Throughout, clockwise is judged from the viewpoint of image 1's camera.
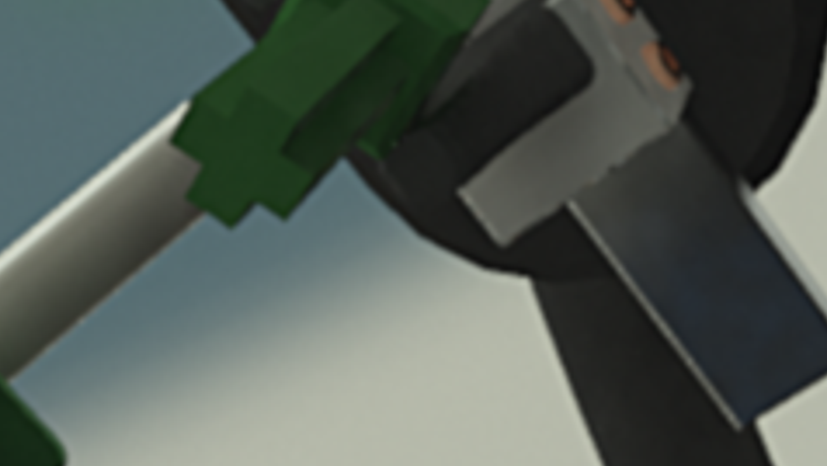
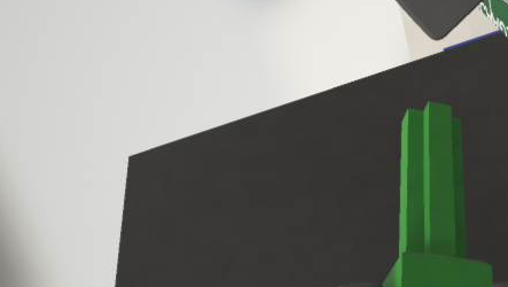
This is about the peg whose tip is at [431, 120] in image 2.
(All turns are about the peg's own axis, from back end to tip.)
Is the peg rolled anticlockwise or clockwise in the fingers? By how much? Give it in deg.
anticlockwise, 19 degrees
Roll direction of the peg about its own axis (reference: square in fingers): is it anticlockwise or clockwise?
anticlockwise
